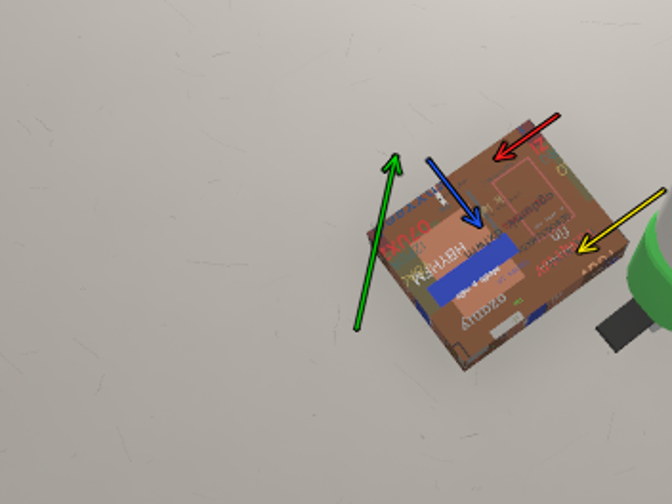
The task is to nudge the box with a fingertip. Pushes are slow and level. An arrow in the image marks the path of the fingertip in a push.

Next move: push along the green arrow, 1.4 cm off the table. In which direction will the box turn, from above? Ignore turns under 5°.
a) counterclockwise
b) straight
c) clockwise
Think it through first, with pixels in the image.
The push goes from (356, 329) to (395, 156).
In the image, it goes mostly up.
The center of mass is at (496, 245).
The push's line passes left of the center of mass.
Pushing up, left of the center of mass, turns it clockwise.
Answer: c
